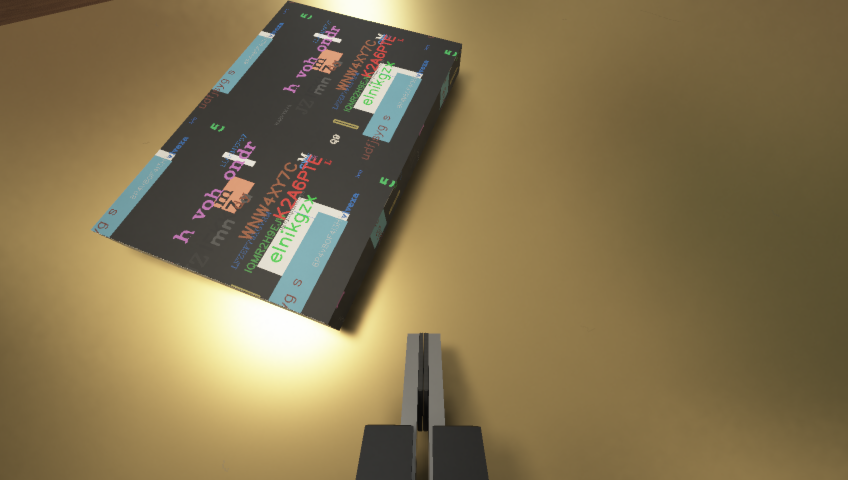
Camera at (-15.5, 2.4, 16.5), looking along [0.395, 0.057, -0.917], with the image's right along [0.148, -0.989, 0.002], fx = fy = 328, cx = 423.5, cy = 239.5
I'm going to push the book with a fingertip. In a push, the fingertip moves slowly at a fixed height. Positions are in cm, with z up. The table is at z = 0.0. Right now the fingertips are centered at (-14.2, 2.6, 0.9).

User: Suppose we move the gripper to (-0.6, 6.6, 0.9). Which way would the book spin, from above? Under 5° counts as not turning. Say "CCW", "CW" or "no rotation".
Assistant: CCW
